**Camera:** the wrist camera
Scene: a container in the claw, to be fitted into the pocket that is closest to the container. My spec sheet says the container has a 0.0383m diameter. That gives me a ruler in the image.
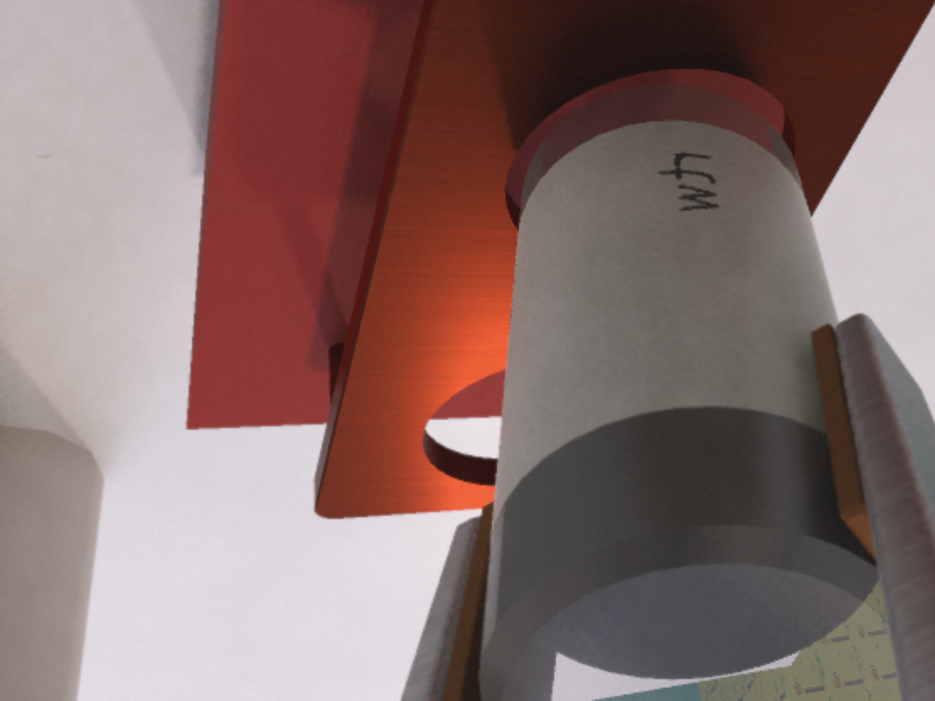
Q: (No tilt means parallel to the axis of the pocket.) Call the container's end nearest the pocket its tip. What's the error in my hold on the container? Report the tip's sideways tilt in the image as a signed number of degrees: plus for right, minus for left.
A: 6°

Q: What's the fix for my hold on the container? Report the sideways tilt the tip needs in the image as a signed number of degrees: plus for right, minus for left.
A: -6°

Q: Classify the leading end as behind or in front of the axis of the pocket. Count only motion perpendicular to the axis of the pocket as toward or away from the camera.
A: In front

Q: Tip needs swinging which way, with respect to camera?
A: Toward the camera.

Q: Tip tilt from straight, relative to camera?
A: 17° away from the camera.

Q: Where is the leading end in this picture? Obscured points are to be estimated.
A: (661, 196)

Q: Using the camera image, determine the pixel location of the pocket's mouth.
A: (653, 176)

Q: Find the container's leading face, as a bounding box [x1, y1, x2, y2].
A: [537, 90, 783, 292]

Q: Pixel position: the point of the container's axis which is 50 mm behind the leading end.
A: (686, 484)

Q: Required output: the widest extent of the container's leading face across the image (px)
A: 247 px

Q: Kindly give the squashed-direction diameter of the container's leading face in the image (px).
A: 201 px

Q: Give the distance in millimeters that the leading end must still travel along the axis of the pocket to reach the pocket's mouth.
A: 5.4 mm

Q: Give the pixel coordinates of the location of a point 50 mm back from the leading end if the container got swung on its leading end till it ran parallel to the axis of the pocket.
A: (760, 546)

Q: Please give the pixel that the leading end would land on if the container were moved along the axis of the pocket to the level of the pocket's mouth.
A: (653, 167)

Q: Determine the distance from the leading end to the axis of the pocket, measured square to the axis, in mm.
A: 2.0 mm
